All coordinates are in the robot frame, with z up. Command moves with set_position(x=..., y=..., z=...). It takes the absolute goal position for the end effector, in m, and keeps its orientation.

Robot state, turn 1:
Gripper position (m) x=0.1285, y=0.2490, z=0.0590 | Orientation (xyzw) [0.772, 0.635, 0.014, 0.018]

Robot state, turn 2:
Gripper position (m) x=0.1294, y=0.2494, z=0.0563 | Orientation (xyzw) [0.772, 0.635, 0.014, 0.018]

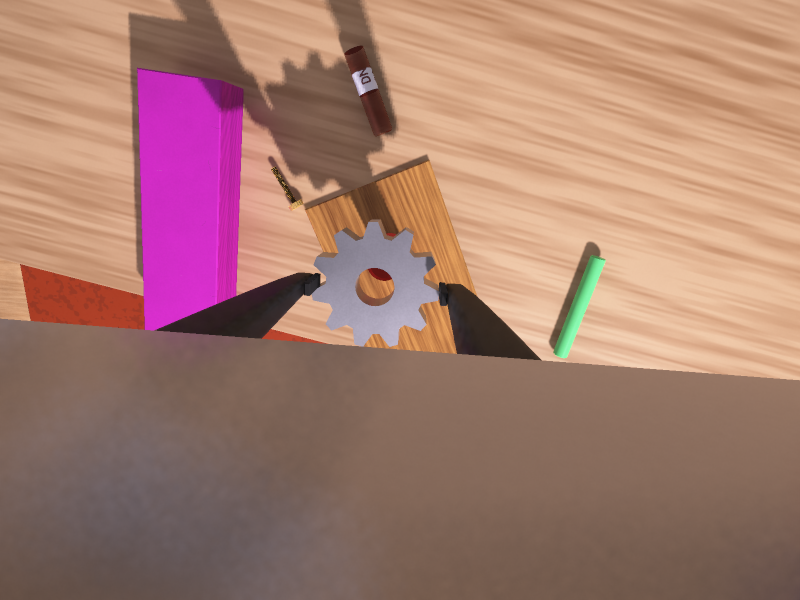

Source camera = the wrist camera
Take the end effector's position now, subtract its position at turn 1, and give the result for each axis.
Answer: x=0.0009, y=0.0004, z=-0.0027
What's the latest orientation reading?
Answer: [0.772, 0.635, 0.014, 0.018]
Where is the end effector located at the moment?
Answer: x=0.1294, y=0.2494, z=0.0563
